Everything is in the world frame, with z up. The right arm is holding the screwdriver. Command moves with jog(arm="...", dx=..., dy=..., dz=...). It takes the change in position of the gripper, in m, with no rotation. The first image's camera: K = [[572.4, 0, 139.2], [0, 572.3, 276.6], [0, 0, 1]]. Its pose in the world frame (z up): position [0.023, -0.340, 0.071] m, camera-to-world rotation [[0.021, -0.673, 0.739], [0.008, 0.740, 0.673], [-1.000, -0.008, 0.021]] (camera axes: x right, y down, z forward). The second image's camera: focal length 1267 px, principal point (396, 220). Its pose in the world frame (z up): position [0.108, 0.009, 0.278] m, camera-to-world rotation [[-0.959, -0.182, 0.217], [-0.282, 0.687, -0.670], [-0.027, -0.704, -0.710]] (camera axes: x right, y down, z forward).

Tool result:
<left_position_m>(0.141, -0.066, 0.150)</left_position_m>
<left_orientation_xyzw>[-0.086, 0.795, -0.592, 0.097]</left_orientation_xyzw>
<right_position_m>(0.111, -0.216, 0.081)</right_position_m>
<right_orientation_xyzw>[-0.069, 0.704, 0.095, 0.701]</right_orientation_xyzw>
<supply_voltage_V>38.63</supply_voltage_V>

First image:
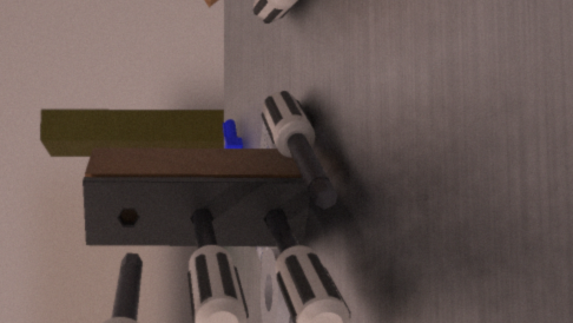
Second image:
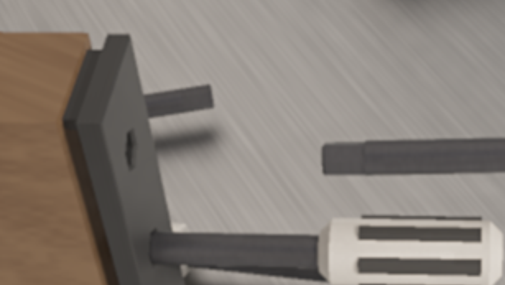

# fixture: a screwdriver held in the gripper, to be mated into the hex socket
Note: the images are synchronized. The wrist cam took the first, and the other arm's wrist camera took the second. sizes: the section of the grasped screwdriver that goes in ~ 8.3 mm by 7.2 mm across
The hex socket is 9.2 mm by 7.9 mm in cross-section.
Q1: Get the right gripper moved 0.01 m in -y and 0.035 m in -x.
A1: jog(arm="right", dx=-0.035, dy=-0.010, dz=0.000)
